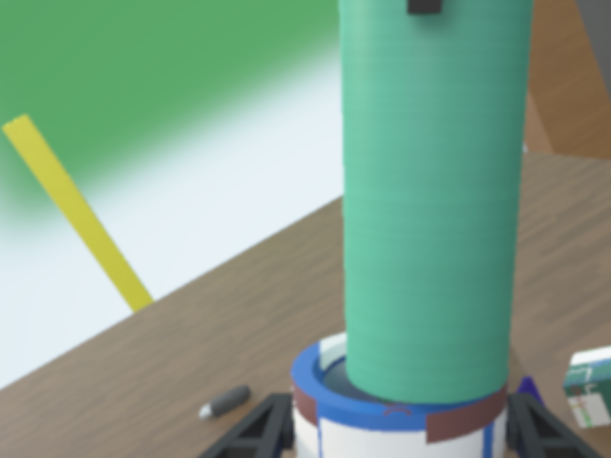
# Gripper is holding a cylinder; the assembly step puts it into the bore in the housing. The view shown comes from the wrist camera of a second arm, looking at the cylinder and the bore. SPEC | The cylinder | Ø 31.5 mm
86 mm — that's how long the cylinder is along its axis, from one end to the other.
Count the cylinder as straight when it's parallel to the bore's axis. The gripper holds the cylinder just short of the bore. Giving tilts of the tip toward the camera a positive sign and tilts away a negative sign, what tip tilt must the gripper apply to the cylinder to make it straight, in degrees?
-3°

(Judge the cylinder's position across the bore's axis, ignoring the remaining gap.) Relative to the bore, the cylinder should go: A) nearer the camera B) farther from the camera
B

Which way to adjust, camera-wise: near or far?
Far.

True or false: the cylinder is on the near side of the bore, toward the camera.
True

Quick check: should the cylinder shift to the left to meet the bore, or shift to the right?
It should shift to the left.

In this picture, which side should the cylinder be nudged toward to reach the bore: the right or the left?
It should be nudged toward the left.
